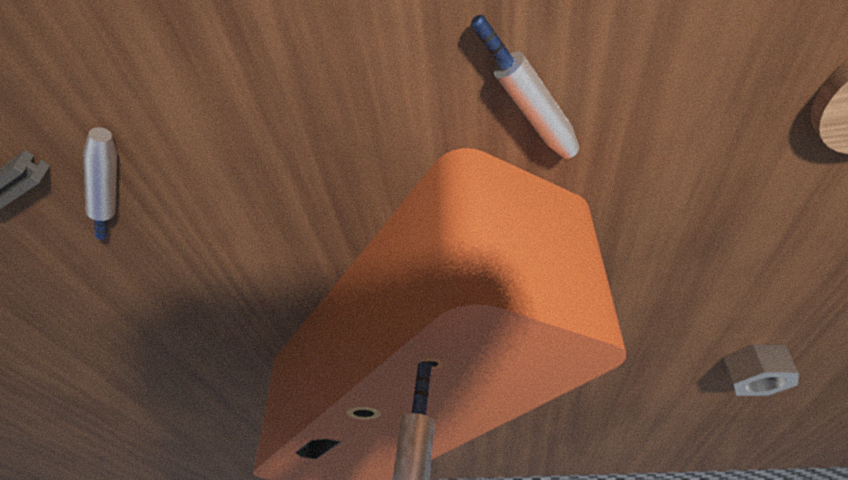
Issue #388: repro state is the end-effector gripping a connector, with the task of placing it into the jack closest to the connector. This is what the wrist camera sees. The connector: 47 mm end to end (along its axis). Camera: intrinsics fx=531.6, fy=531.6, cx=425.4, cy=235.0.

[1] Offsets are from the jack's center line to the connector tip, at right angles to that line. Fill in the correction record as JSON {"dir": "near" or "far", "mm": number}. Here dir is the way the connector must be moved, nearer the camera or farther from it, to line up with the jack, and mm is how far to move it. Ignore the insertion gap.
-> {"dir": "far", "mm": 9.0}
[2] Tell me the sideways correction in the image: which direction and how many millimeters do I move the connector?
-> Right, 1.5 mm
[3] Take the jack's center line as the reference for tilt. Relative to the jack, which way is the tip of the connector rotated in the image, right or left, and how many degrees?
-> Right, 7 degrees
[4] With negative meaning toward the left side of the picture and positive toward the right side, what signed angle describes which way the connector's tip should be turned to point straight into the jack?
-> -7°
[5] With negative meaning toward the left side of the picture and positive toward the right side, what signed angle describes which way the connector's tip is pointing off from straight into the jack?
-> +7°
